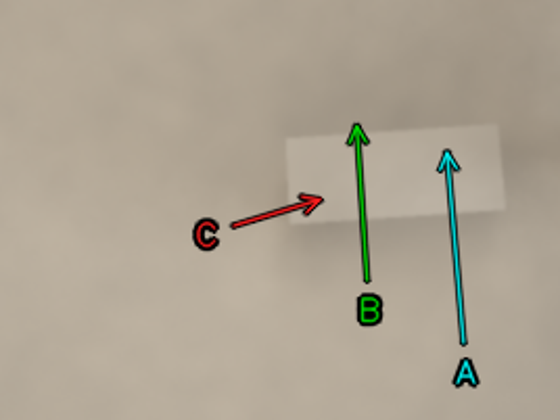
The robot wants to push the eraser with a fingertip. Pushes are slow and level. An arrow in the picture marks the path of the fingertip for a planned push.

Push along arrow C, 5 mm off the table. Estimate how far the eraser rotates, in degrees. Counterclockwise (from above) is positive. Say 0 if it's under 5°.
0
